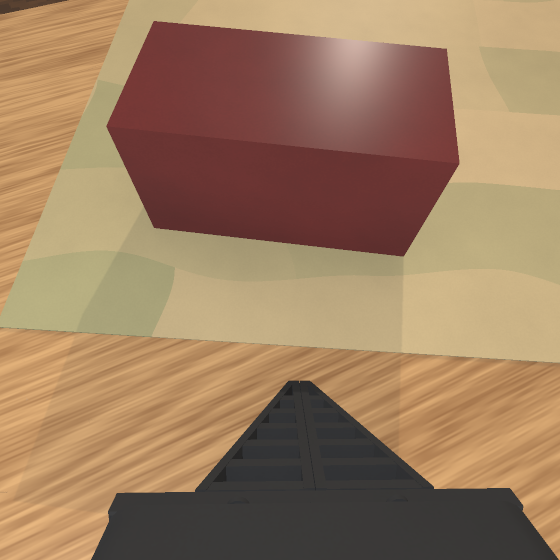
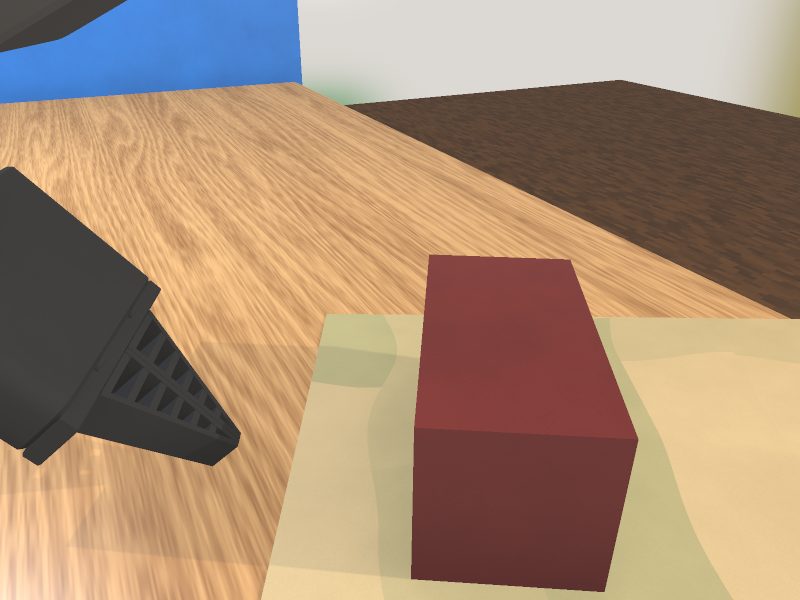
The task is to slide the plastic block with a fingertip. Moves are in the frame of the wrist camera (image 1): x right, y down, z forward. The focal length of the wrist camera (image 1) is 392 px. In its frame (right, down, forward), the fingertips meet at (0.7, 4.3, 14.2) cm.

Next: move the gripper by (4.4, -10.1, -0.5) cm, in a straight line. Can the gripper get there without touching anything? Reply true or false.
false

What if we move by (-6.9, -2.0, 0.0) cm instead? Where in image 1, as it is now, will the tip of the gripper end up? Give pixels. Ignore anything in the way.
(109, 343)

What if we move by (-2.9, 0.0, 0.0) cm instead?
(220, 397)
